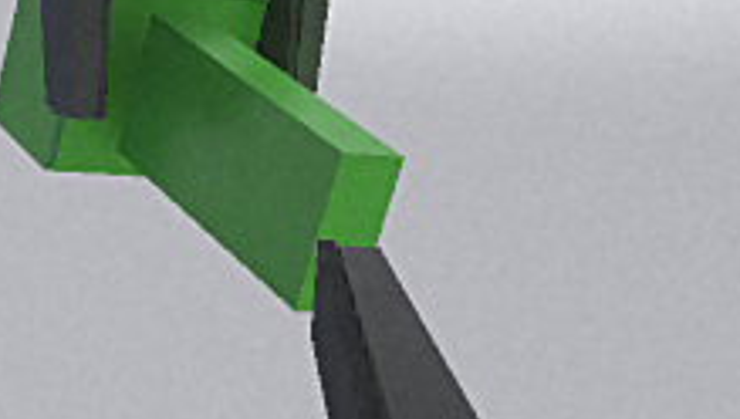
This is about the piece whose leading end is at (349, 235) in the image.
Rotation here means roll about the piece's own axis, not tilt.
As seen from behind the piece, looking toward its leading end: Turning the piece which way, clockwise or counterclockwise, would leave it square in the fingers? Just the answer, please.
Clockwise
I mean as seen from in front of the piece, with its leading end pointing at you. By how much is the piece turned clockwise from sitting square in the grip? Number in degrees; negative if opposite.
5
